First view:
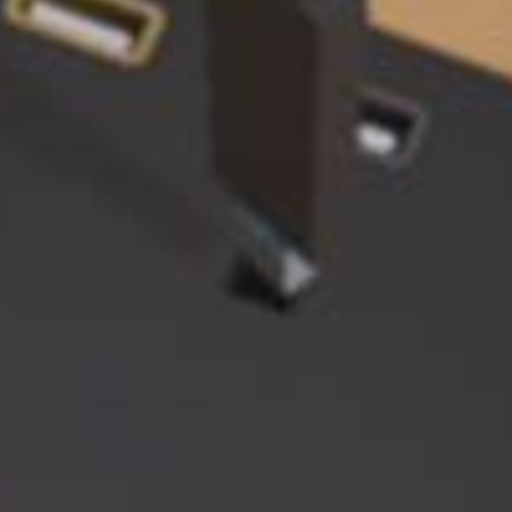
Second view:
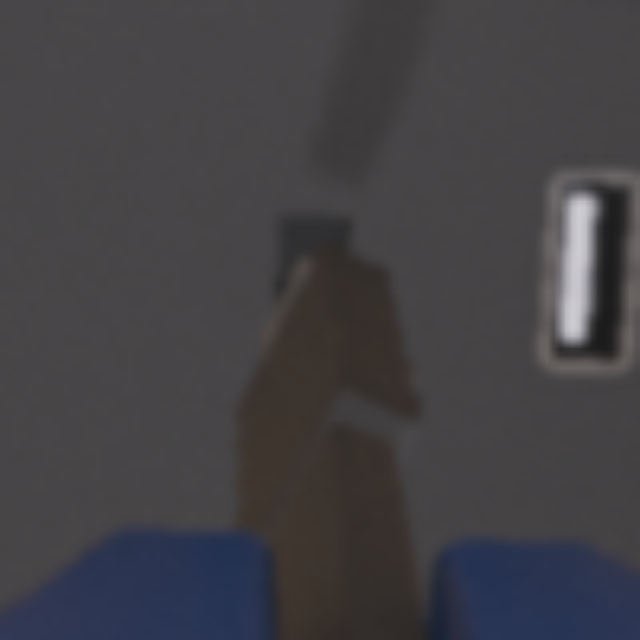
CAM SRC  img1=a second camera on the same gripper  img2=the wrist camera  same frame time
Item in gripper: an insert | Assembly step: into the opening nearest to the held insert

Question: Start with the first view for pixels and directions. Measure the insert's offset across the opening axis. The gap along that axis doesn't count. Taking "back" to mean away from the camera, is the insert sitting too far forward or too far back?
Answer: too far forward
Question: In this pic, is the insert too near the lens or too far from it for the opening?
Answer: Too near
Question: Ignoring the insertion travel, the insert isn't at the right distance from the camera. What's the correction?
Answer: Move it farther from the camera.
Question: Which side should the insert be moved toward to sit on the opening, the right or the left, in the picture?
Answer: left
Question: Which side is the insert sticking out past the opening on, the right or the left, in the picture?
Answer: right
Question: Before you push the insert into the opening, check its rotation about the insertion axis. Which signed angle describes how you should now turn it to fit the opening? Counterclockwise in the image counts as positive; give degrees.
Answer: +24°
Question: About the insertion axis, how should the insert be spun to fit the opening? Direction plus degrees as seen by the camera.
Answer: CCW 24°
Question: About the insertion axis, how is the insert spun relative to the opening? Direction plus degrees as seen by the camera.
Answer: CW 24°
